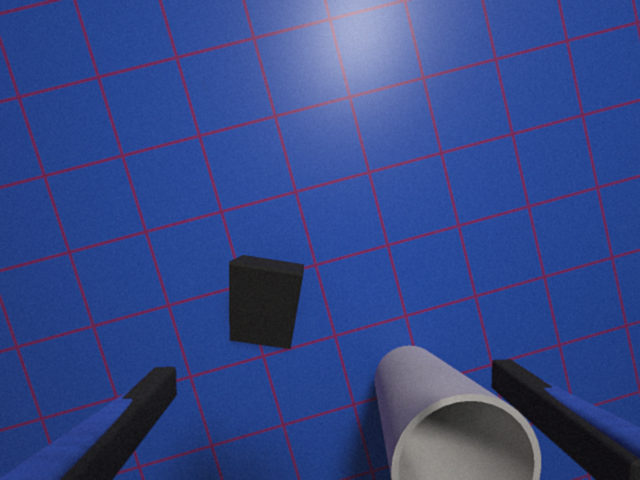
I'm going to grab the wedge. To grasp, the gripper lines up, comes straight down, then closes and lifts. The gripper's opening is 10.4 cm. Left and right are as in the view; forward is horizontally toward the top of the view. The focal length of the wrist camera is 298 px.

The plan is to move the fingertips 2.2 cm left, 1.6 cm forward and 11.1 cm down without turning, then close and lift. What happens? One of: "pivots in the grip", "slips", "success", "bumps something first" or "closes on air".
success

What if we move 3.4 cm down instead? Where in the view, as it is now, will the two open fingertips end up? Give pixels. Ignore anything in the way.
[211, 340] and [444, 336]

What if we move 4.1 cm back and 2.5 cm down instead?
[206, 446] and [451, 438]

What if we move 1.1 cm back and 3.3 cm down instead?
[210, 365] and [445, 360]

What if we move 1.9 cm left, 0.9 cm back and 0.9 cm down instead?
[133, 392] and [423, 385]
